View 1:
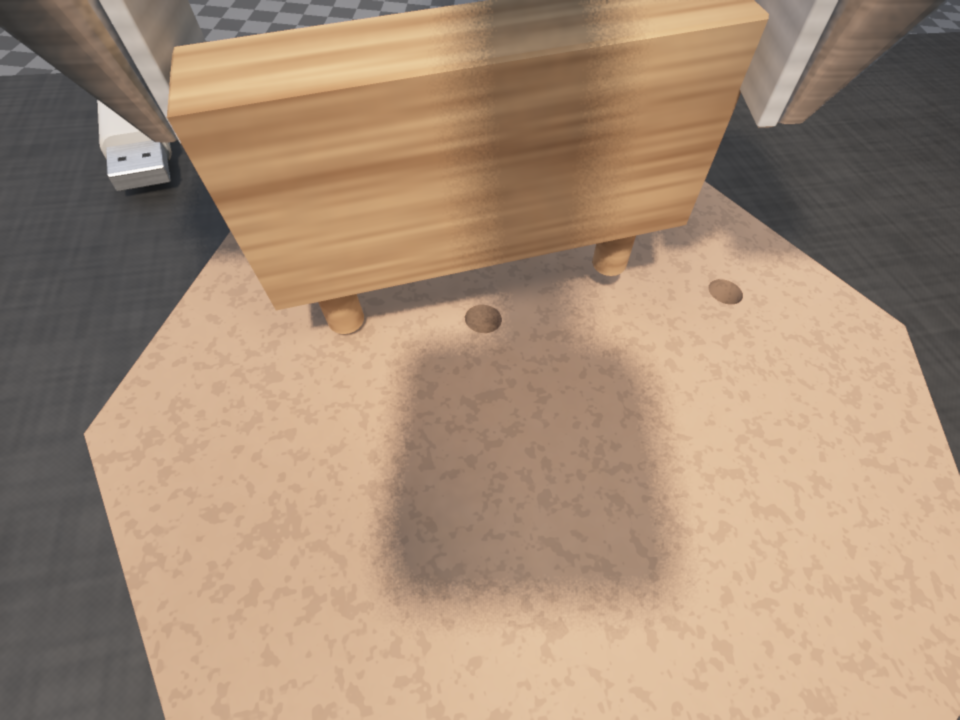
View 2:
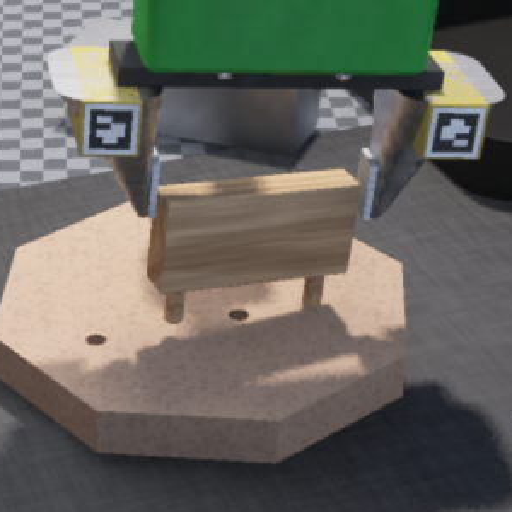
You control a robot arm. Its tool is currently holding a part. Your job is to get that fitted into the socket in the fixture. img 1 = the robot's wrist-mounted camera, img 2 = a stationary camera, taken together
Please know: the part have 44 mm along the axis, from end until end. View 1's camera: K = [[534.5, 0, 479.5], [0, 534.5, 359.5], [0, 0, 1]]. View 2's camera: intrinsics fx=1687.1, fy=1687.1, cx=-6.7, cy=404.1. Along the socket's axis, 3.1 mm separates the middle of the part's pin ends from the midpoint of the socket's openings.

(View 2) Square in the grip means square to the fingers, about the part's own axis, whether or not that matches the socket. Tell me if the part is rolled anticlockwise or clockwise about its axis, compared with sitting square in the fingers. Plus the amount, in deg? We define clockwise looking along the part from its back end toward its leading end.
13° anticlockwise
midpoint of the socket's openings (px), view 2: (168, 327)
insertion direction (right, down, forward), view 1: [-0.06, 0.59, 0.81]
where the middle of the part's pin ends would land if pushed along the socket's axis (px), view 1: (480, 304)
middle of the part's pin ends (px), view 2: (242, 312)
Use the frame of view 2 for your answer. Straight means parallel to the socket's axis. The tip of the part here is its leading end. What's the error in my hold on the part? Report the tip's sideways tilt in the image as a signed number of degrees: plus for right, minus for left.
-4°
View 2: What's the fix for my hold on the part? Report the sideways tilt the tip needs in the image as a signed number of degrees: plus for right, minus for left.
4°
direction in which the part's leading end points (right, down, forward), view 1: [0.02, 0.53, 0.85]
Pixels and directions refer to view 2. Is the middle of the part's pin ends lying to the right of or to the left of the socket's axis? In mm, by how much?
23.3 mm right
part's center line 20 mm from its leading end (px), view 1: (479, 203)
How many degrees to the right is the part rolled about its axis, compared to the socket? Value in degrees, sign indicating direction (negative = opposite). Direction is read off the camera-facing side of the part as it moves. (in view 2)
3
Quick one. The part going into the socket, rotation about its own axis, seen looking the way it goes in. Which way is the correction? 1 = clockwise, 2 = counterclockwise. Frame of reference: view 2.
1
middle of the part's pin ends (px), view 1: (481, 292)
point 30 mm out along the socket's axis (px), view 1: (665, 159)
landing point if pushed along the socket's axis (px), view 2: (242, 320)
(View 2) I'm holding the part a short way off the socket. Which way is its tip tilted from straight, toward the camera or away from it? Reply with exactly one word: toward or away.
toward
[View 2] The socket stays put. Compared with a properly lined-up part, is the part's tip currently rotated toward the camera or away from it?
The tip is rotated 5° toward the camera.
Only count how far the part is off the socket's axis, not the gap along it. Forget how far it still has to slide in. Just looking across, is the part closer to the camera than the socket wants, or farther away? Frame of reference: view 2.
farther away
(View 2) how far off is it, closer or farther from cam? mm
farther, 4.8 mm
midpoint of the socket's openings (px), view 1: (609, 304)
